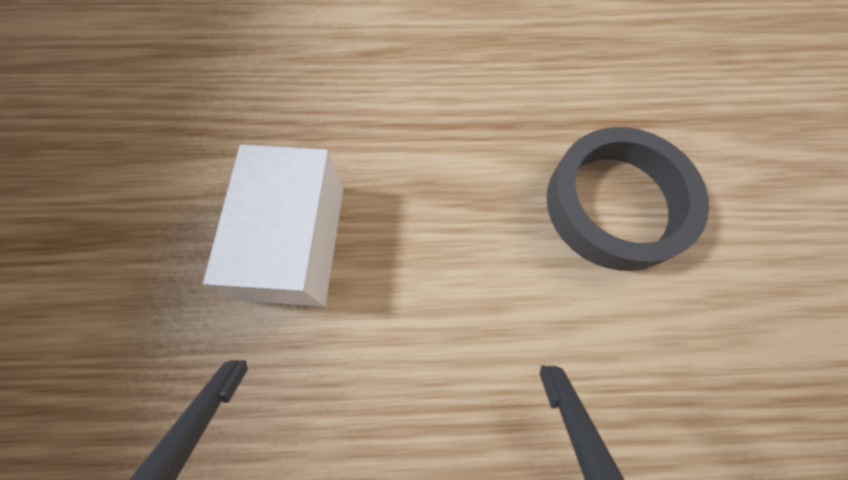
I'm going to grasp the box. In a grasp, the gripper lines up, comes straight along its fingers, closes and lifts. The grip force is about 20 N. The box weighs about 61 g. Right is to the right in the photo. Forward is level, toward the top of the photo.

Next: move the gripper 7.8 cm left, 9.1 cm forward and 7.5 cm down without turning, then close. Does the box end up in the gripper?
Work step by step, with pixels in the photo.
Open fingertips: (195, 208) and (357, 211)
Their height above the table: 4.6 cm
Way in: clear.
The fingers overlap it by 0.9 cm from their tips.
Width at the pads: 5.5 cm
Once gripped, the pads press on it head-on.
Weight: about 61 g
Center of mass: (284, 228)
The pads can hold that.
Answer: Yes.

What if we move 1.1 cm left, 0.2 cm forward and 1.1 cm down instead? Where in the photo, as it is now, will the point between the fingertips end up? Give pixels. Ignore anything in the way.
(364, 360)

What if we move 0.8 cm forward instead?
(394, 340)

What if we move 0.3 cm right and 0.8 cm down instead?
(404, 367)

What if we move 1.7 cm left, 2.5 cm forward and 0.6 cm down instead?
(349, 297)
